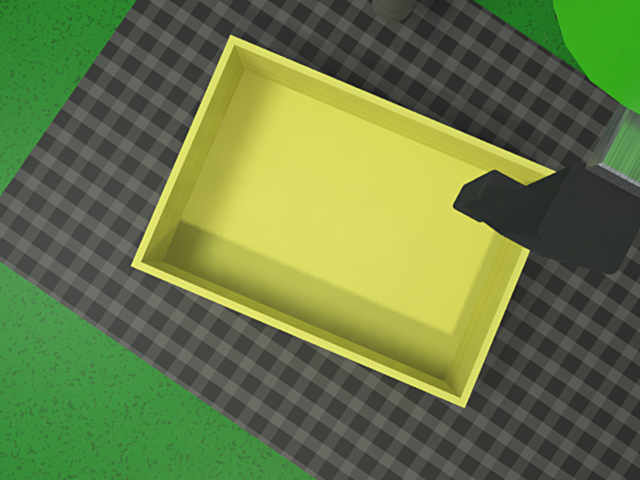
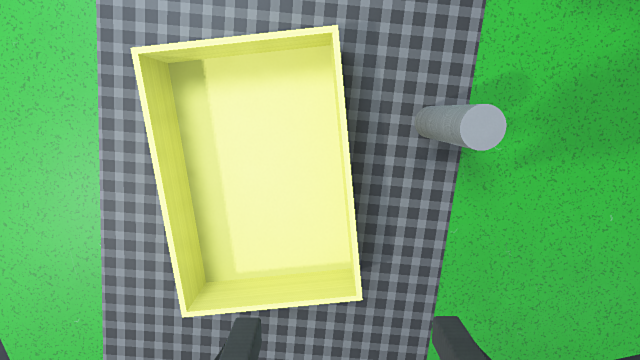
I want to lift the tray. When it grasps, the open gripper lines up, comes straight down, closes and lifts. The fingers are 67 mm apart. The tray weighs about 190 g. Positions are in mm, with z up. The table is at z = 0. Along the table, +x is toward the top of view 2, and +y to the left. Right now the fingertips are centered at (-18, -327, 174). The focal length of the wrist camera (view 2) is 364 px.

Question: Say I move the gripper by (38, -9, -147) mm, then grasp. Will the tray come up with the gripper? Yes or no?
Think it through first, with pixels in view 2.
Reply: Open fingertips: (301, 172) and (388, 172)
Their height above the table: 27 mm
Way in: clear.
The fingers overlap it by 24 mm from their tips.
Width at the pads: 4 mm
Once gripped, the pads press on it head-on.
Weight: about 190 g
Center of mass: (261, 174), 67 mm horizontally from the middle of where it's gripped
The pads can hold that.
Answer: Yes
